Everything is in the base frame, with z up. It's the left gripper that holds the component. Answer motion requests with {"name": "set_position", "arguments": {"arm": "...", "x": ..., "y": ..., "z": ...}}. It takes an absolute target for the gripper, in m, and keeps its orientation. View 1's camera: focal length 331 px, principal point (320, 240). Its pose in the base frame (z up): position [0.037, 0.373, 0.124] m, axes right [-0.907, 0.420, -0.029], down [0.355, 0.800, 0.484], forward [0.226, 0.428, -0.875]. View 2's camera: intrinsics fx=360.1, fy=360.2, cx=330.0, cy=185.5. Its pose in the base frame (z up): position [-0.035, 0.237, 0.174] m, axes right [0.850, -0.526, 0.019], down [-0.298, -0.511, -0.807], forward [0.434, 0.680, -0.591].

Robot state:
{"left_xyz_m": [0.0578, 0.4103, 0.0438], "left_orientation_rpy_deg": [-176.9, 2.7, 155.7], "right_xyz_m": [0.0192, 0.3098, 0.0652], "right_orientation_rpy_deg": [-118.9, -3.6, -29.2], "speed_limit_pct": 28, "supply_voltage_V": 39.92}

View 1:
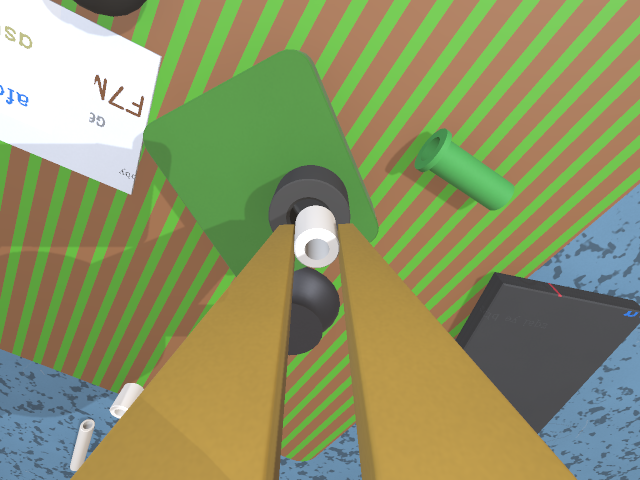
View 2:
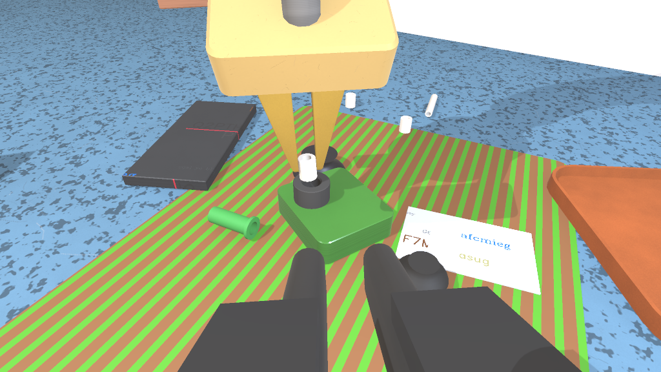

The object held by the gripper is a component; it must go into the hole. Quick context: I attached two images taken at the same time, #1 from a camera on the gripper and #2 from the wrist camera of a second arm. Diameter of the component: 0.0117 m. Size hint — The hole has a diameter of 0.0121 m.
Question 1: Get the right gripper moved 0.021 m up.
{"name": "set_position", "arguments": {"arm": "right", "x": 0.0192, "y": 0.3098, "z": 0.0862}}
